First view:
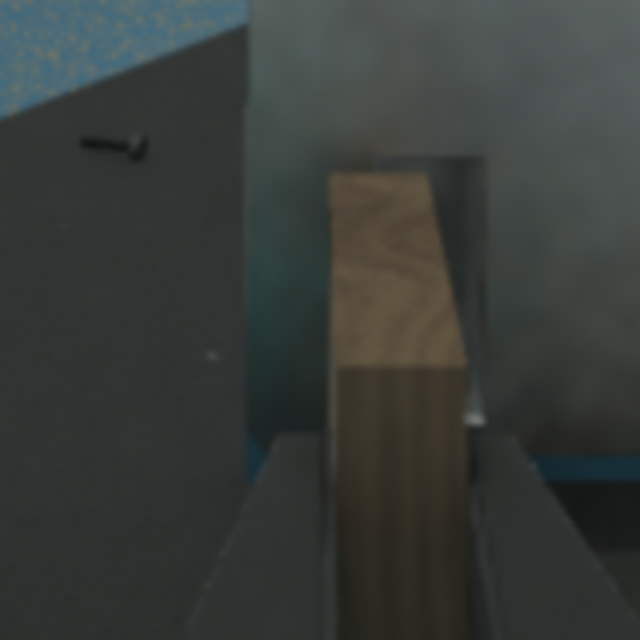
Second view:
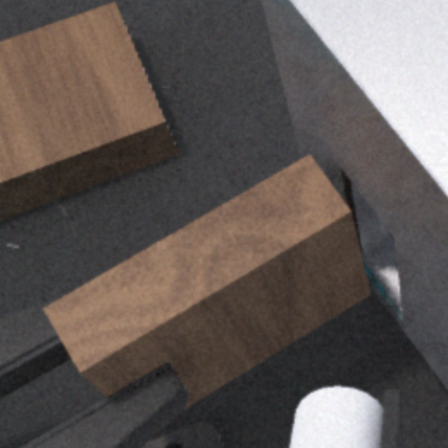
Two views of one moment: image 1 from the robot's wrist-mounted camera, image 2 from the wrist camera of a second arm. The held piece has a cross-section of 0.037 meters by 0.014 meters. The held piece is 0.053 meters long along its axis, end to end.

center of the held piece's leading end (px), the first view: (377, 300)
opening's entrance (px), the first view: (429, 289)
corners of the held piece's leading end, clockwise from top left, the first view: (329, 174), (426, 174), (425, 425), (329, 425)
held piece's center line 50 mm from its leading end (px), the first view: (399, 516)
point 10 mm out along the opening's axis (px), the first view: (437, 321)
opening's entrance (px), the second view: (374, 251)
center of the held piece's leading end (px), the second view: (342, 229)
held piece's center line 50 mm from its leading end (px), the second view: (113, 366)
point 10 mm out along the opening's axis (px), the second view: (330, 279)
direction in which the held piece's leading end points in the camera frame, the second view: [0.83, -0.53, 0.19]
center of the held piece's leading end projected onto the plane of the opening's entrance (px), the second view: (352, 223)
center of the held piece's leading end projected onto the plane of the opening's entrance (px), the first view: (376, 293)

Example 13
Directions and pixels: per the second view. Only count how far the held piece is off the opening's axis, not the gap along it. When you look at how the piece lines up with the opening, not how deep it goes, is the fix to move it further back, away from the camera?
No

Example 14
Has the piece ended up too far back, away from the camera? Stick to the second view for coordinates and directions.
Yes

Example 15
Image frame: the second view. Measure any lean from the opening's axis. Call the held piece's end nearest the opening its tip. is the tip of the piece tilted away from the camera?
no

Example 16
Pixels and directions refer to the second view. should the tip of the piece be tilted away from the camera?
yes

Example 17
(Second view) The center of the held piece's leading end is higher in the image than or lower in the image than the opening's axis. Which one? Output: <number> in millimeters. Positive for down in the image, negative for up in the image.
-6.8

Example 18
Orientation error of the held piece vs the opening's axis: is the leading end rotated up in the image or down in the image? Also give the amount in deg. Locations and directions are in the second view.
down, 0.9°

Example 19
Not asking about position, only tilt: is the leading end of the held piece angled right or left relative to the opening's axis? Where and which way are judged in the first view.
right

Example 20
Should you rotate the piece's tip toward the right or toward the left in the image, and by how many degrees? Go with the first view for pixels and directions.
Toward the left, 1.9°
